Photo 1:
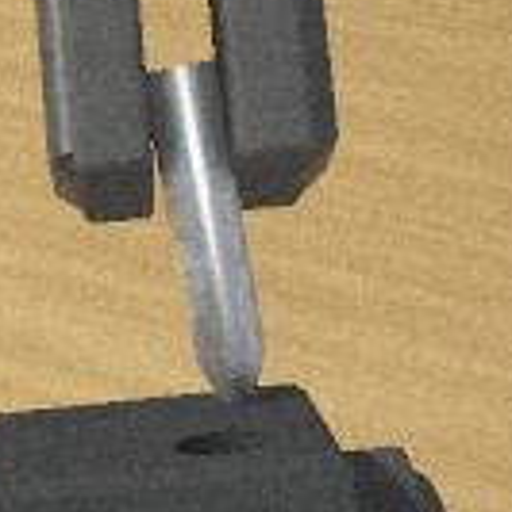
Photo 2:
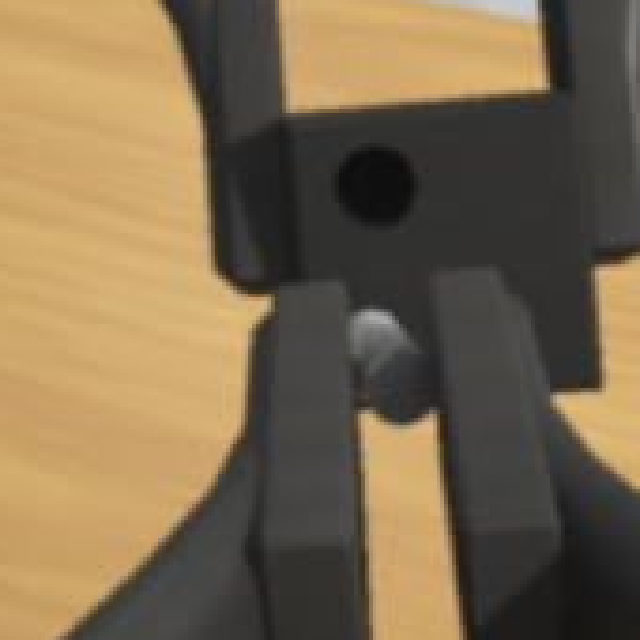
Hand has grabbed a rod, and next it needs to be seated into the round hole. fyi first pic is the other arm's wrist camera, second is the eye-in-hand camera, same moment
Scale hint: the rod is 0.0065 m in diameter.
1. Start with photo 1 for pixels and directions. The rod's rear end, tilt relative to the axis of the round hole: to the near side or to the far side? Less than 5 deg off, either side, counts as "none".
none
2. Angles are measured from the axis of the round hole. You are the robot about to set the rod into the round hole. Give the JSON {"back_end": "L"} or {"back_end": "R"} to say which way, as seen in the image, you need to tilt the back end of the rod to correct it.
{"back_end": "R"}
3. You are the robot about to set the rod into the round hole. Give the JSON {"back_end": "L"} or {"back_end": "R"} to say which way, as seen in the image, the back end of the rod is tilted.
{"back_end": "L"}
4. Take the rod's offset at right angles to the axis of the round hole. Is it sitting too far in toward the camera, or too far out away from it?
Too far out away from it
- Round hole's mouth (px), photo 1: (224, 442)
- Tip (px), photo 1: (238, 397)
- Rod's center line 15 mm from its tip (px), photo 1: (208, 234)
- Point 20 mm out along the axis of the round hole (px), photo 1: (200, 197)
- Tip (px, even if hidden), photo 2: (366, 337)
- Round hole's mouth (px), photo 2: (375, 187)
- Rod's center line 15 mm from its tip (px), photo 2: (382, 360)
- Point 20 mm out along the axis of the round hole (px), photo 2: (380, 200)
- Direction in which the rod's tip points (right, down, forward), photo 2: [-0.08, 0.00, 1.00]
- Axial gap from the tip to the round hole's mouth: 0.5 mm
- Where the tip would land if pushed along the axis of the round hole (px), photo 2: (366, 337)
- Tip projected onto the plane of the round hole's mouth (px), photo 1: (238, 402)
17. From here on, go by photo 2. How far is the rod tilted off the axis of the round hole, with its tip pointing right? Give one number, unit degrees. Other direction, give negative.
-4.8
